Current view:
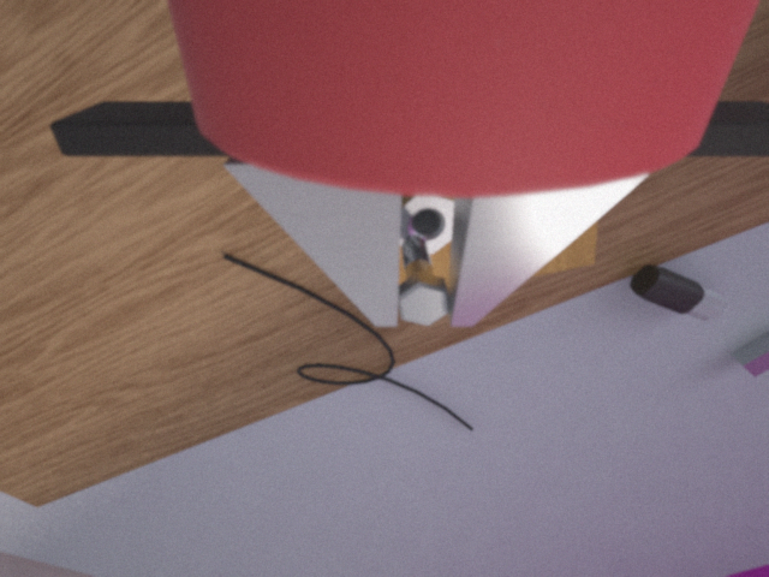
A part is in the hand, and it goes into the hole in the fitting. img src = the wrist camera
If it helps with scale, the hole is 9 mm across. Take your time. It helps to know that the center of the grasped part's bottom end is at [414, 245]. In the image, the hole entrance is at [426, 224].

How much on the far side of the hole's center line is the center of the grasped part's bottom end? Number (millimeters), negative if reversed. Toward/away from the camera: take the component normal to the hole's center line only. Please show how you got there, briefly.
Tip at [414, 245], hole at [426, 224]
Gap along the axis ≈ 3.9 mm
Pushed straight in, it lands at [413, 238]
Its miss has a component of 10.8 px farther from the camera
Scale that way ≈ 2.86 px/mm
Offset = 10.8 / 2.86 = 3.8 mm
Answer: 3.8
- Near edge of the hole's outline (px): [424, 211]
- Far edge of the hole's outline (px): [429, 237]
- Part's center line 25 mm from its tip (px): [422, 297]
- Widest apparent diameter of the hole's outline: 30 px
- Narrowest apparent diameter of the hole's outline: 26 px
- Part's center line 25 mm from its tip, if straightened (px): [422, 297]
